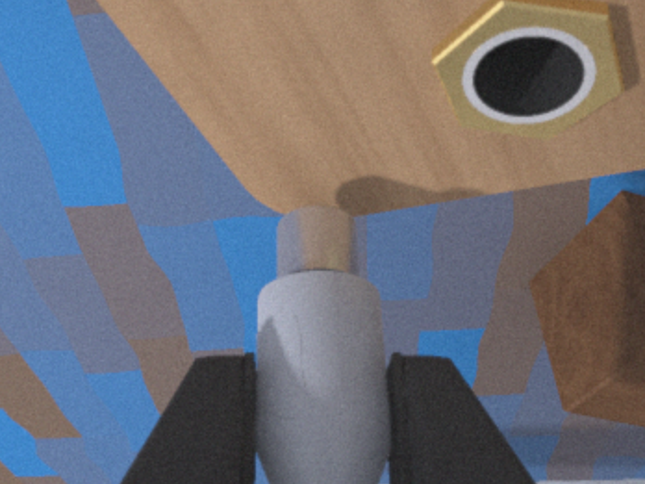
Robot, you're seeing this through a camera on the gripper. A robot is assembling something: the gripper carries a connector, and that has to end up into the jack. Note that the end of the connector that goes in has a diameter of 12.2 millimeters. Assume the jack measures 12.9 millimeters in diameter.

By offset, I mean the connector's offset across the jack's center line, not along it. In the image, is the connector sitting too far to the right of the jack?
No

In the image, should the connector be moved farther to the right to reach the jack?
Yes

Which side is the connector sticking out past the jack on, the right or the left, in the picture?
left

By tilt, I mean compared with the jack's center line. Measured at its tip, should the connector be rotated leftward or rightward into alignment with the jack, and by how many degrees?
Rightward, 10°

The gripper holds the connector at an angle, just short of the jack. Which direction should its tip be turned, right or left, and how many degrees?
Right, 10 degrees

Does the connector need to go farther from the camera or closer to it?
Closer to the camera, by 28 mm.

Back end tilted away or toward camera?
away

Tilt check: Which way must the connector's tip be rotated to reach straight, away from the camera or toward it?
The tip must be rotated 5° away from the camera.
